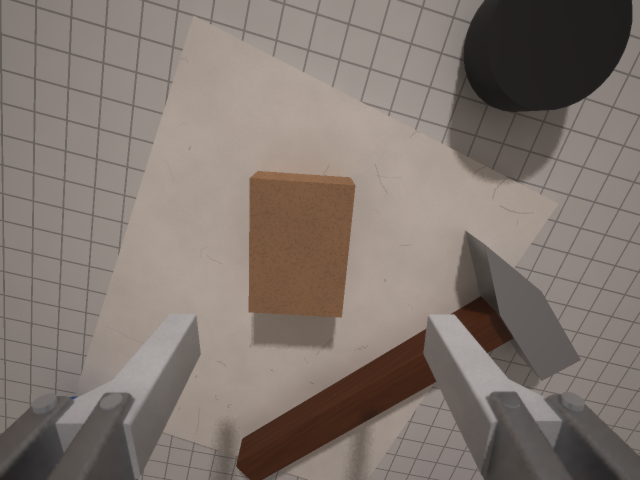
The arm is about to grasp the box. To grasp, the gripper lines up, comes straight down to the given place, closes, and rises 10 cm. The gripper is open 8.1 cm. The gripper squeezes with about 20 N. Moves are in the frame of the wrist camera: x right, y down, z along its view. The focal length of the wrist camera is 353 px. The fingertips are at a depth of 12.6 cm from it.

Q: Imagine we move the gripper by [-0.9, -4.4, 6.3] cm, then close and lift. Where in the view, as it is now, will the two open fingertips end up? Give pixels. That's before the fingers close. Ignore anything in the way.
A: [222, 221] and [373, 222]

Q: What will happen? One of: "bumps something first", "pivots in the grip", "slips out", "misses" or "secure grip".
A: secure grip

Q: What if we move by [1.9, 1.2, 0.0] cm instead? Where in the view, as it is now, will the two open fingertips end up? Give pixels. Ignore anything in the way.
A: [251, 368] and [477, 367]

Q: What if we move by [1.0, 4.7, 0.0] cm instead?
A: [228, 467] and [454, 465]
